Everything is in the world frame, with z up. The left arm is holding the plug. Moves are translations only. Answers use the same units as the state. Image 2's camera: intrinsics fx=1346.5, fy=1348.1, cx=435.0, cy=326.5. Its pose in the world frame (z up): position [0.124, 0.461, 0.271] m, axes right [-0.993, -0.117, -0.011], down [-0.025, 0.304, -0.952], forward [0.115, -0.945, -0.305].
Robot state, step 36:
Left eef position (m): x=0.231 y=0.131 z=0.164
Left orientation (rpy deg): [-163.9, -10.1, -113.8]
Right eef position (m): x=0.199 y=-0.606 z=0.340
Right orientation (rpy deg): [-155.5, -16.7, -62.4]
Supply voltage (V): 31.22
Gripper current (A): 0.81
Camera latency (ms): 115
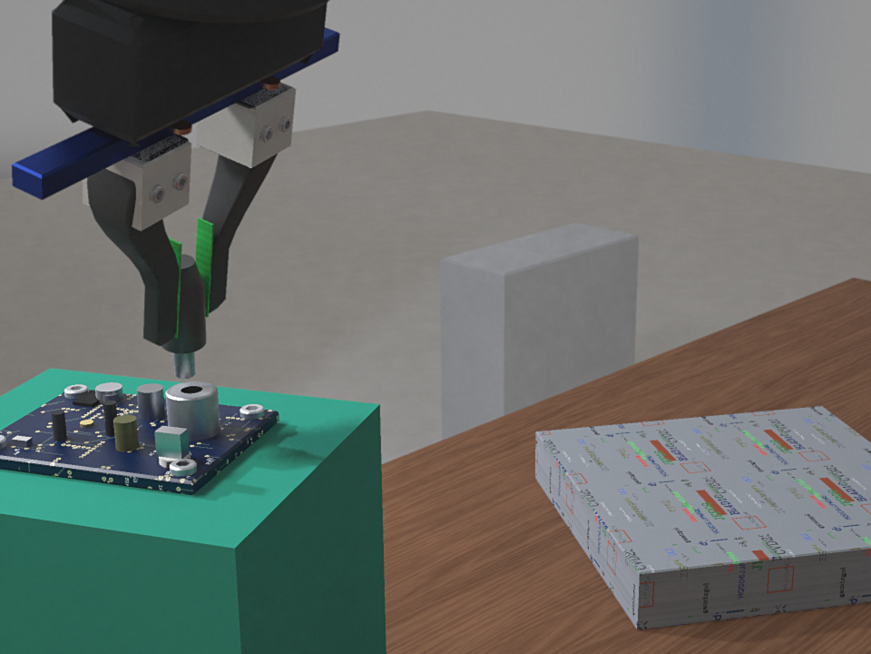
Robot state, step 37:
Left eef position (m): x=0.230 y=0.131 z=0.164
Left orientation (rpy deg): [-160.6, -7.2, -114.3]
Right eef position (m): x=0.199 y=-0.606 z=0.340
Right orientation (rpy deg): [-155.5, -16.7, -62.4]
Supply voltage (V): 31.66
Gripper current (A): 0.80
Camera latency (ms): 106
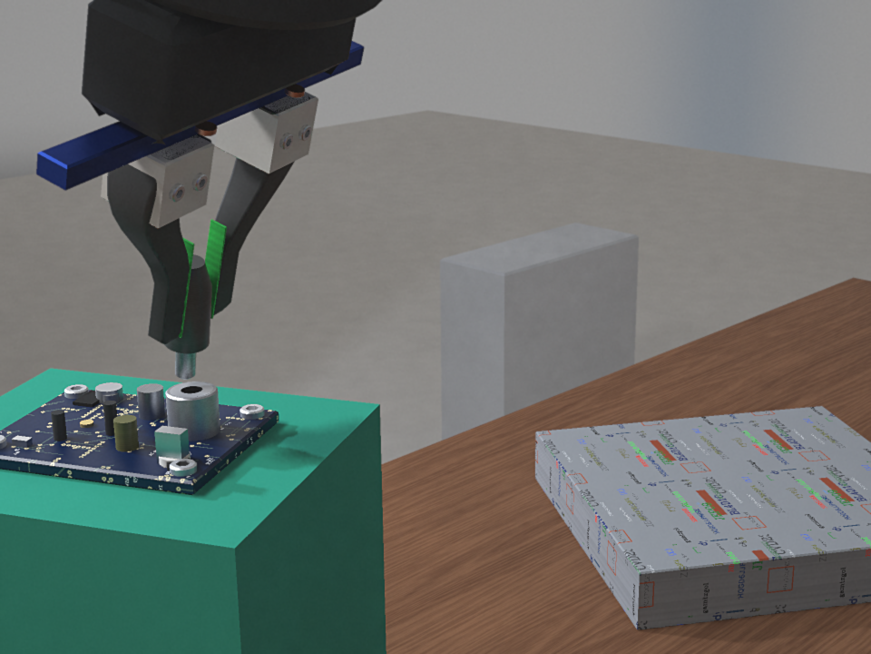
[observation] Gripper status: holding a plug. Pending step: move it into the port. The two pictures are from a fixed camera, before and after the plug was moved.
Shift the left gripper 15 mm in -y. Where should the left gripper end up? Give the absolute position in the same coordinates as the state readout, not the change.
x=0.230 y=0.116 z=0.164
